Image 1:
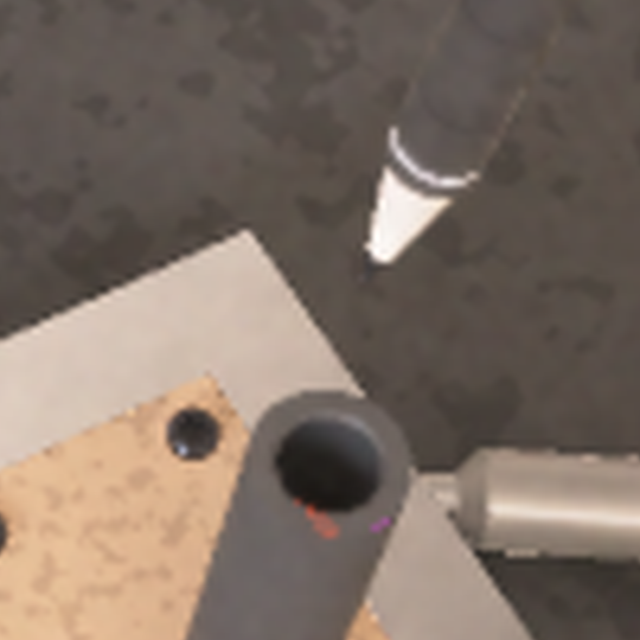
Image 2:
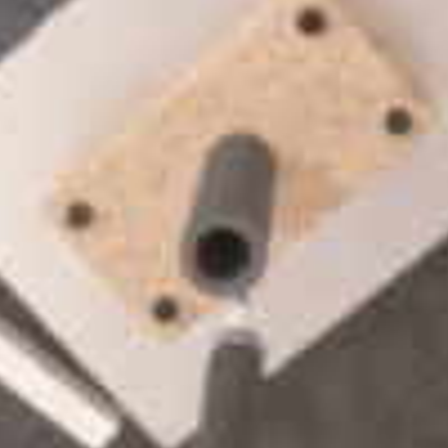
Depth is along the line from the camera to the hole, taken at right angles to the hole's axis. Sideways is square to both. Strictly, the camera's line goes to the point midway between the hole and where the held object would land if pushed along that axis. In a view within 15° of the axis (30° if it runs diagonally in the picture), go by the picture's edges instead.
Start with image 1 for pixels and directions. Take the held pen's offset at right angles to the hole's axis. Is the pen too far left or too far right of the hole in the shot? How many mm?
Left, 2.1 mm

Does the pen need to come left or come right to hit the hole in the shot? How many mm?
Right, 2.1 mm

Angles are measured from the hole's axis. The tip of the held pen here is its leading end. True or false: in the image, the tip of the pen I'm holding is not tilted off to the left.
False

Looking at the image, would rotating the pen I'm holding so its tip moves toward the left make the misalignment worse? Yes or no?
Yes

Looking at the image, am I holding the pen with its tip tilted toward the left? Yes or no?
Yes

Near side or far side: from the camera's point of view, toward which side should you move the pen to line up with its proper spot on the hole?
Near side
